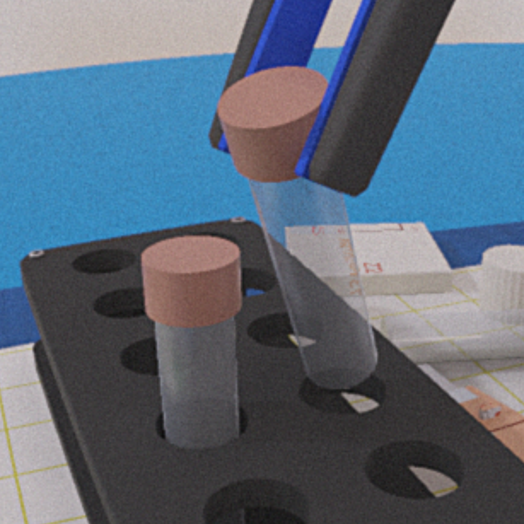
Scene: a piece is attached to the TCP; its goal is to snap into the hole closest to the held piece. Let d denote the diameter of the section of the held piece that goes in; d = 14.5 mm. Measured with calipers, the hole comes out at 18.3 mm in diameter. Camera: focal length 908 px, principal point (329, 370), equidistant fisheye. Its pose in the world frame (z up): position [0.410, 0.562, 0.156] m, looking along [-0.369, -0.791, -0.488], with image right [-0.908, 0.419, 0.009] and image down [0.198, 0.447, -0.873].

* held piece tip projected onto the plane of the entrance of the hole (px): (341, 395)
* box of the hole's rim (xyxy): [297, 368, 387, 413]
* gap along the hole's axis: 7.2 mm
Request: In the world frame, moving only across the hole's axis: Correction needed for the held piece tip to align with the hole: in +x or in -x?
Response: -x
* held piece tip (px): (342, 364)
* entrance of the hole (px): (342, 390)
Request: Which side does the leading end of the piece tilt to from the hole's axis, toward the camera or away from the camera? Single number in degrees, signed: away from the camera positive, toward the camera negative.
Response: +20
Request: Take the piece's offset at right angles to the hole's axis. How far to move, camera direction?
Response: 2.1 mm away from the camera.
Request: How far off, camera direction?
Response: 2.1 mm too close to the camera.
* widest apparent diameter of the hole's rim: 89 px
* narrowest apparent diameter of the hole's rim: 45 px
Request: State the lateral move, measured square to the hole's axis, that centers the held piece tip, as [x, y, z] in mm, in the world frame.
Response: [-1.1, -1.8, 0.0]
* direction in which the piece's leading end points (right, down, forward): [0.18, 0.65, 0.74]
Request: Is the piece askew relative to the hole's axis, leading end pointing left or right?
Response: right
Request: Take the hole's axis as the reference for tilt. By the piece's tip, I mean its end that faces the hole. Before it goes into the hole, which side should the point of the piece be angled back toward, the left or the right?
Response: It should be angled back toward the left.
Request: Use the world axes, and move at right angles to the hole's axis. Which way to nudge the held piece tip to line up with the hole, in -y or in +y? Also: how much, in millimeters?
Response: -y, 1.8 mm
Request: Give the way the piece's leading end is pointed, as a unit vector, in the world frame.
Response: [-0.31, -0.22, -0.92]
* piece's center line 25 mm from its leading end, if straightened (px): (344, 246)
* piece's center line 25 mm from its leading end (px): (318, 273)
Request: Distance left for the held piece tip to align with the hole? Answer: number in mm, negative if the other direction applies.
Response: -0.2
